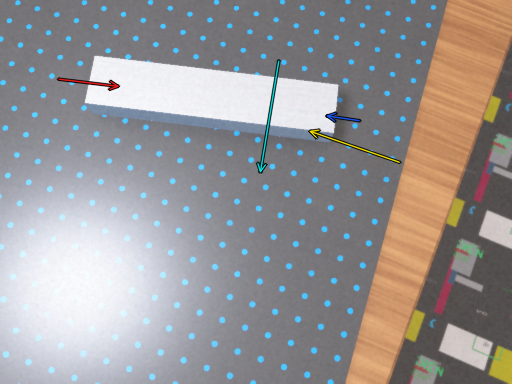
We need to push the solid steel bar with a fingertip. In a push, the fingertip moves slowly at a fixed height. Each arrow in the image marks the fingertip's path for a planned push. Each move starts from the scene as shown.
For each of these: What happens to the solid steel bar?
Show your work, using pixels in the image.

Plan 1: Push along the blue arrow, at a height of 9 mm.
Center of mass: (213, 99)
Path: (359, 120) to (327, 116)
The line of the push goes through the center of mass.
That leaves almost no lever to turn it.
Answer: It slides along with almost no turn.

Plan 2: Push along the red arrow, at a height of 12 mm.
Center of mass: (213, 99)
Path: (58, 79) to (117, 86)
The line of the push goes through the center of mass.
That leaves almost no lever to turn it.
Answer: It slides along with almost no turn.

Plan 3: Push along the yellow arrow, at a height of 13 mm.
Center of mass: (213, 99)
Path: (399, 162) to (310, 131)
The line of the push goes through the center of mass.
That leaves almost no lever to turn it.
Answer: It slides along with almost no turn.
